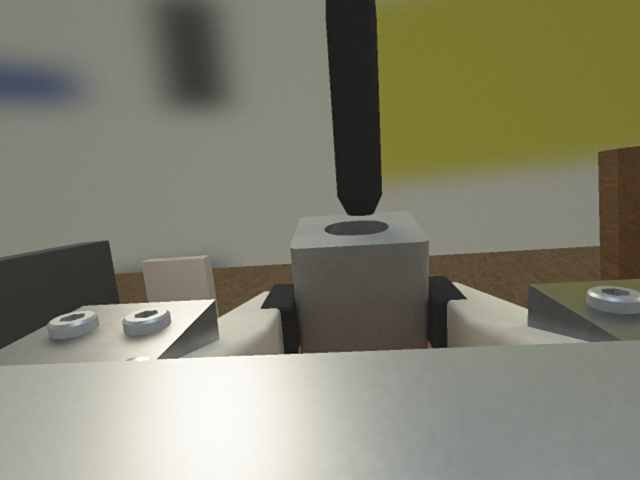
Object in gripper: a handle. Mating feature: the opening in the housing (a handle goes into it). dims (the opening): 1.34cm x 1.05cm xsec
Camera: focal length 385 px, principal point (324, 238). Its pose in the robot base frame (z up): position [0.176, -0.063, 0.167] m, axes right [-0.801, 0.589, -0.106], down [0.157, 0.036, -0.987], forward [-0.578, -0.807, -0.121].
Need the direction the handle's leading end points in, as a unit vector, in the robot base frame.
[-0.07, -0.15, -0.99]
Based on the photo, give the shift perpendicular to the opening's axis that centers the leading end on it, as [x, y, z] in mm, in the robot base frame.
[2.7, 1.5, -0.5]
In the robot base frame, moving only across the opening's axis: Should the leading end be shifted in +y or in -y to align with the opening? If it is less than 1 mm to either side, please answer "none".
+y
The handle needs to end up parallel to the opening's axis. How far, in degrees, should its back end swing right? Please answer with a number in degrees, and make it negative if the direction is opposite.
0
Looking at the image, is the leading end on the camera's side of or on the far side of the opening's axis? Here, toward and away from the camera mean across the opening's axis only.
far side
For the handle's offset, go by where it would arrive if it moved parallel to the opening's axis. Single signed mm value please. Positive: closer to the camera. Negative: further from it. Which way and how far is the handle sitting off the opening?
-3.0
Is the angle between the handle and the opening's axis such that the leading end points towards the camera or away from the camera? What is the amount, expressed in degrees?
towards, 1 deg
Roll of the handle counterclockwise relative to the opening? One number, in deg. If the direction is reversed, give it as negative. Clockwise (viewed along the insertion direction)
-12
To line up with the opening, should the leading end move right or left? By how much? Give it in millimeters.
left, 1.0 mm
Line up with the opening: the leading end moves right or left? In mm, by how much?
left, 1.0 mm
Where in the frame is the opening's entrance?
(356, 227)
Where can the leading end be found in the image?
(360, 213)
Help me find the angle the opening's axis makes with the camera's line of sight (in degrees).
74 deg
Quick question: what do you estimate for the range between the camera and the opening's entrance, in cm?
8.1 cm
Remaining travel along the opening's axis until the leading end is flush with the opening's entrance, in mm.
2.2 mm
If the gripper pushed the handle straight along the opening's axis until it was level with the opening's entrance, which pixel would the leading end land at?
(360, 223)
